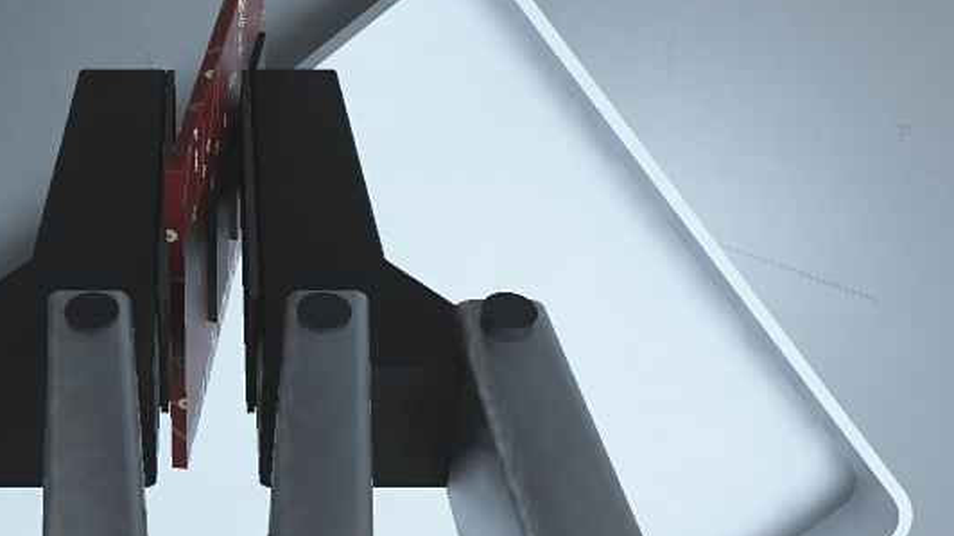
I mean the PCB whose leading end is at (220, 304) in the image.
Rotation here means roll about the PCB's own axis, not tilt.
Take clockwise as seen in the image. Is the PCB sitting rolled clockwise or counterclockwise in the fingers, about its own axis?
clockwise
